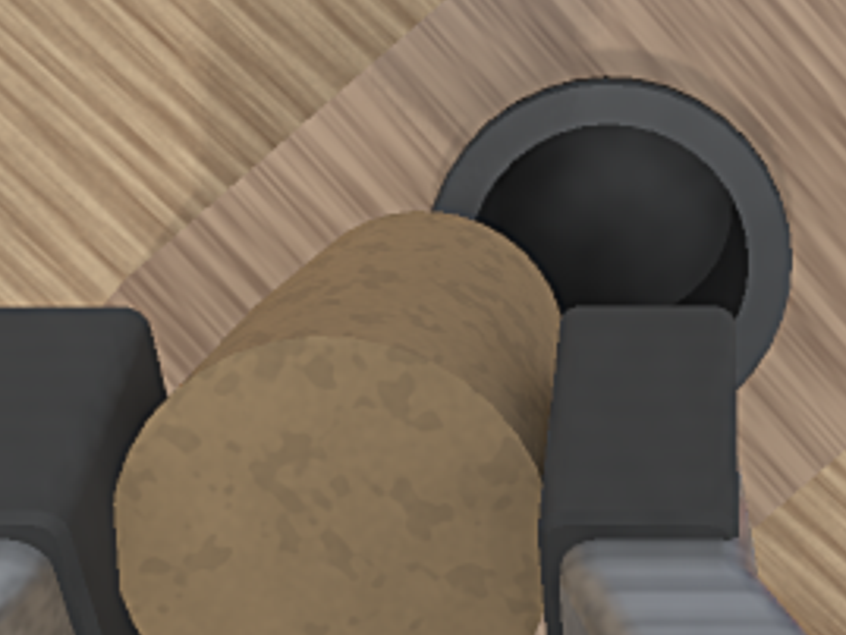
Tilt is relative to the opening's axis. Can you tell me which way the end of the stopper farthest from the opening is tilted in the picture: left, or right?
Left
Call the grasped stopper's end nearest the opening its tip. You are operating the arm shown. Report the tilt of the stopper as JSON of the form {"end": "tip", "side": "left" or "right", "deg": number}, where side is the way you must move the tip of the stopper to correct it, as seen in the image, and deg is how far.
{"end": "tip", "side": "left", "deg": 2}
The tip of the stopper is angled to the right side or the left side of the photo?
It is angled to the right side.
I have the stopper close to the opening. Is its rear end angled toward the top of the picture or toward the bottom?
Bottom
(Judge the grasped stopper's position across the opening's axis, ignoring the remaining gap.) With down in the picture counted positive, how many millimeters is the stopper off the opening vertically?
1.7 mm
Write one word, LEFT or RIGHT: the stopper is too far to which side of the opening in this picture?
LEFT
